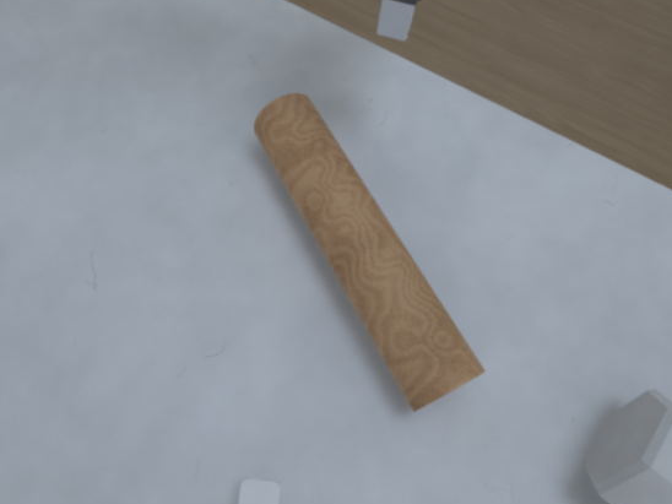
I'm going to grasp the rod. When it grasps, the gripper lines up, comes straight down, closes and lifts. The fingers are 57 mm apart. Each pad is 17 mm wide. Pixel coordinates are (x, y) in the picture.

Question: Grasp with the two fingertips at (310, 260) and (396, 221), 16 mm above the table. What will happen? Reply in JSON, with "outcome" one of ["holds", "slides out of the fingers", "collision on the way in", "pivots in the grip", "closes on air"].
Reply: {"outcome": "holds"}
